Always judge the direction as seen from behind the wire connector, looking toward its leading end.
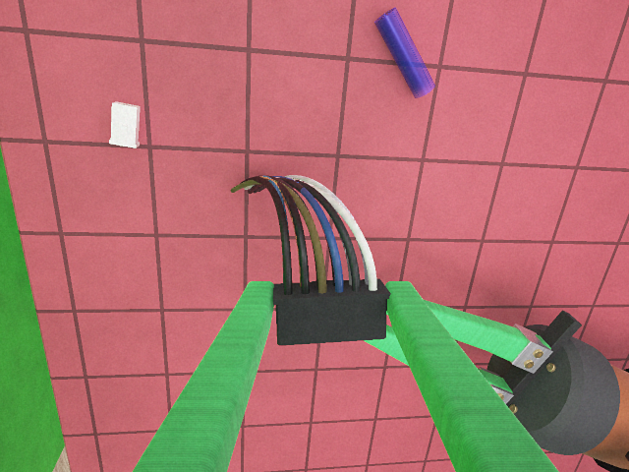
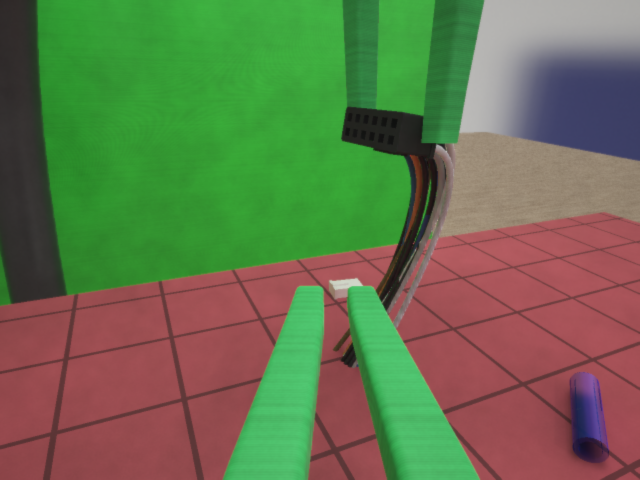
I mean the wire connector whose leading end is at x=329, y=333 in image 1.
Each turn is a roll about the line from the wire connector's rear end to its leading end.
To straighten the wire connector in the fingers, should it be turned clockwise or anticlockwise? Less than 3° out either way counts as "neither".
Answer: clockwise
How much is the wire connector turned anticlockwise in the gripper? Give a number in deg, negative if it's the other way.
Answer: +6
